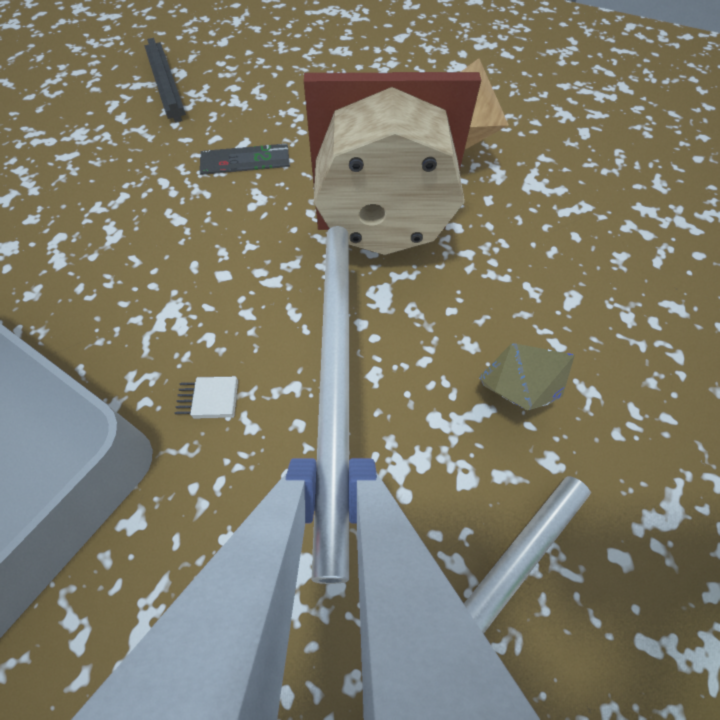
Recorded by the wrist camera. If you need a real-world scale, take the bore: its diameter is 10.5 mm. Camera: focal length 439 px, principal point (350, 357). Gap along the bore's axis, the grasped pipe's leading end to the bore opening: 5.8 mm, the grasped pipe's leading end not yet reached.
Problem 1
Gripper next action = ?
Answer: Tilt the grasped pipe's tail end 6.9 degrees away from the camera, pivoting on its leading end. Move the grasped pipe 14.2 mm right and 5.5 mm toward the camera. Then slide it straight in.

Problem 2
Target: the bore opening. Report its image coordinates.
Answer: (372, 214)

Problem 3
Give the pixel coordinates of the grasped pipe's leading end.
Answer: (337, 235)

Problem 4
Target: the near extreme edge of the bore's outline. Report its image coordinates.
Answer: (372, 204)

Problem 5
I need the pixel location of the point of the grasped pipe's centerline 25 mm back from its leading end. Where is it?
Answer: (336, 277)

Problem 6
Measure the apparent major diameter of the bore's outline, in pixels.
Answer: 26

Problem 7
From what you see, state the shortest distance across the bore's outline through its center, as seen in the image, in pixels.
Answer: 20

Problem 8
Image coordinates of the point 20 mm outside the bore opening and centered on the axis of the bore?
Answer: (373, 251)

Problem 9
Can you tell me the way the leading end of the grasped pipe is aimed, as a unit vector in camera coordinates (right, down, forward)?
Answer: [0.00, -0.81, 0.59]

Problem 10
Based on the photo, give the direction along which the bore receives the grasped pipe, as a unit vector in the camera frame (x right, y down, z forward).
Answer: [0.00, -0.87, 0.49]

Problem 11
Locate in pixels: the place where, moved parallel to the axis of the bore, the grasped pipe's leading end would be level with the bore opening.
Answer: (337, 225)

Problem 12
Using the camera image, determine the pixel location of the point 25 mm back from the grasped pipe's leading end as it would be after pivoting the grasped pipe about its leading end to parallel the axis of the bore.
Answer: (336, 282)

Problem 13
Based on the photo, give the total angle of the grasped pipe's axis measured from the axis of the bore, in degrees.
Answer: 6.9
